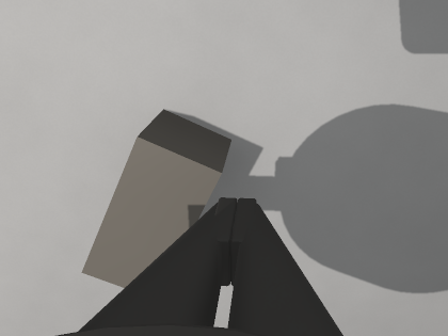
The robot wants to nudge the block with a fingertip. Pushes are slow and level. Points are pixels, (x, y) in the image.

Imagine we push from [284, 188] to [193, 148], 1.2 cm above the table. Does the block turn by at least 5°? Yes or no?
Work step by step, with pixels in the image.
In the image, it goes mostly left.
The center of mass is at [160, 203].
The push's line passes above the center of mass.
Pushing left, above the center of mass, turns it counterclockwise.
Answer: Yes
